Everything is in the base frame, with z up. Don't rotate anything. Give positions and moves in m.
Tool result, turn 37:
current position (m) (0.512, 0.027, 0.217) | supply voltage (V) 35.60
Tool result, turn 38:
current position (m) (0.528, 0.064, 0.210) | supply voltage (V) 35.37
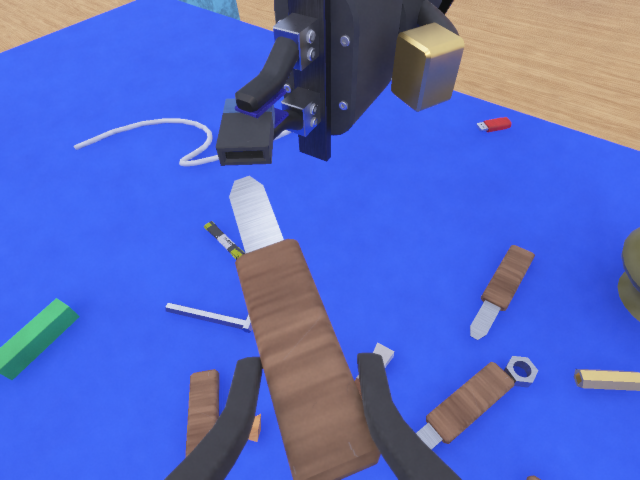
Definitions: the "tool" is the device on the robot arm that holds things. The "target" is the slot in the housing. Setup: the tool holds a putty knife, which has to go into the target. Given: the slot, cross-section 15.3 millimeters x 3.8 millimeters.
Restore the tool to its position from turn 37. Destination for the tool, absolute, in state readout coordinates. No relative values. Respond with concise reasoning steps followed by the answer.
Now at (0.528, 0.064, 0.210)
Move by (-0.016, -0.037, 0.007)
x: 0.528 - 0.016 = 0.512
y: 0.064 - 0.037 = 0.027
z: 0.210 + 0.007 = 0.217
=> (0.512, 0.027, 0.217)

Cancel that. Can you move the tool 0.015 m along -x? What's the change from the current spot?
(-0.015, 0.000, 0.000)
